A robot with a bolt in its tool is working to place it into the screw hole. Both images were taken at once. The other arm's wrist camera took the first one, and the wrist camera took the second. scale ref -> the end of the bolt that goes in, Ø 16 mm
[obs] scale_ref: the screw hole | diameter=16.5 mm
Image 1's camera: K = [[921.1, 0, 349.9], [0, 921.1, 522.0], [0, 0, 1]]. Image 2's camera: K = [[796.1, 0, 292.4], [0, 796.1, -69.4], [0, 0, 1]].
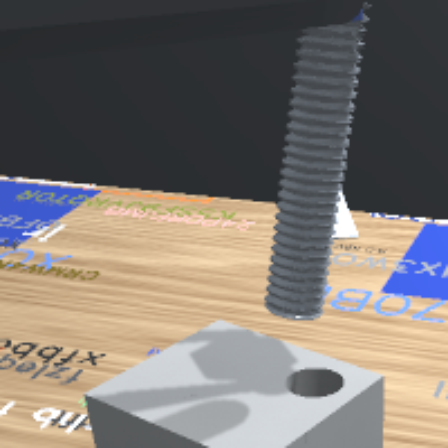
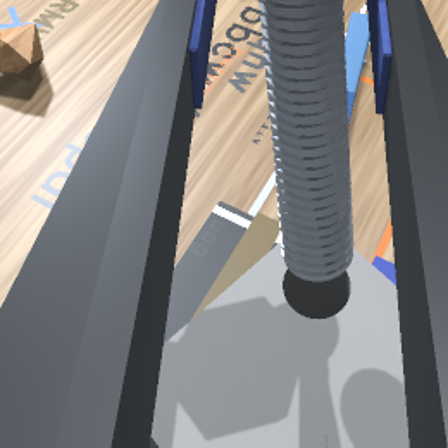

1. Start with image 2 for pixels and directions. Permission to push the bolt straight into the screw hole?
Not yet. Swing the bolt's back end 6° right and 11° towards the camera, pivoting on its tip. Move the bolt 4.8 mm away from the camera. Then push it straight in.
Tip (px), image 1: x=293, y=310
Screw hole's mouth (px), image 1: x=314, y=382
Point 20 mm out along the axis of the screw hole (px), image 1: x=312, y=315
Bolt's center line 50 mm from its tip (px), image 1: x=322, y=106
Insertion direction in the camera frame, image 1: [0.01, 0.79, 0.62]
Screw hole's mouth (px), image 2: x=316, y=285
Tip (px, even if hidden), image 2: x=318, y=253
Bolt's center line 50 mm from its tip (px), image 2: x=305, y=66
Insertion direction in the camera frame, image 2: [-0.02, 0.80, 0.60]
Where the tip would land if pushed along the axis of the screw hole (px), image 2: x=314, y=304
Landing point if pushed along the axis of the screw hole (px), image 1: x=297, y=382
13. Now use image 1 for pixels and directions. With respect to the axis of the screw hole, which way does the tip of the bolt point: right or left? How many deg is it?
Left, 10°
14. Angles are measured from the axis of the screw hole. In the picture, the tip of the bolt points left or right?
left
